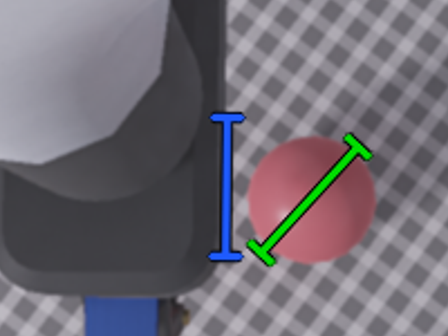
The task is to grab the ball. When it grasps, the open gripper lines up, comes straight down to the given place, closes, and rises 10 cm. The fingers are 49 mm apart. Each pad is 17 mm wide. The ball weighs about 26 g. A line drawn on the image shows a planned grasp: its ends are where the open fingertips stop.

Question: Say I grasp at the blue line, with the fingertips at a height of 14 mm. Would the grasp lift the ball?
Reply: No
